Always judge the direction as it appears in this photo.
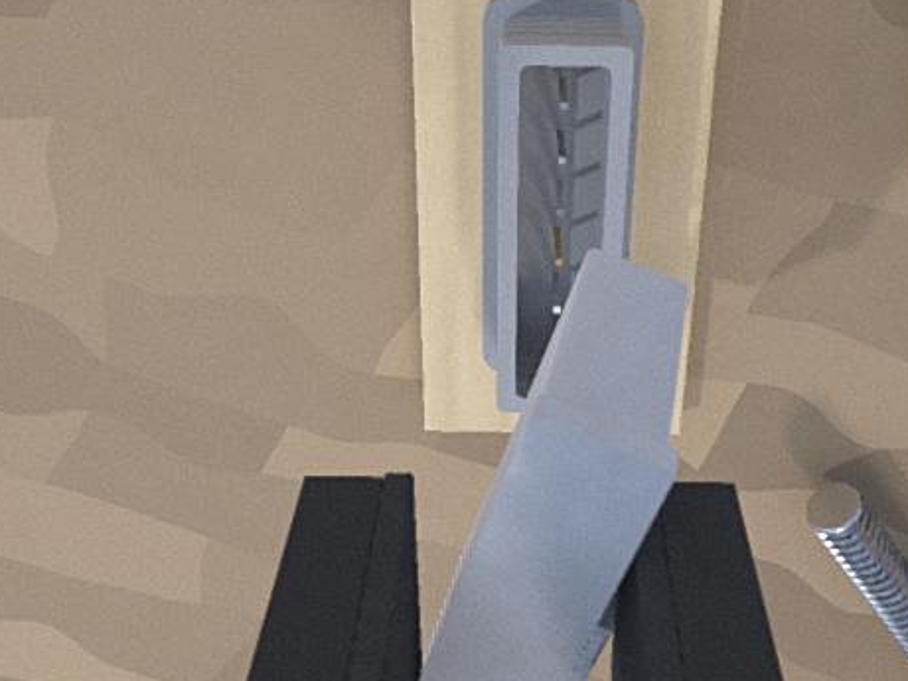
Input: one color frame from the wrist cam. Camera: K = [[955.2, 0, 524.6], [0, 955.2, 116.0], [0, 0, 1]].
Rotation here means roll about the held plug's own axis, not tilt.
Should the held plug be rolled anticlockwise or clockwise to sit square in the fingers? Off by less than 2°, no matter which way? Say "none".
Anticlockwise
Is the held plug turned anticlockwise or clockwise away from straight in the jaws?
Clockwise
